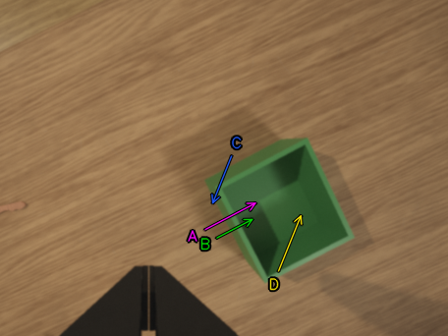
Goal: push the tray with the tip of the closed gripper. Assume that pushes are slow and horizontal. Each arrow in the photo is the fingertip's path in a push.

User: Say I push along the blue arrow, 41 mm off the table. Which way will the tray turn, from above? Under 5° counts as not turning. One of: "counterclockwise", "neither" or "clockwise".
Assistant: counterclockwise
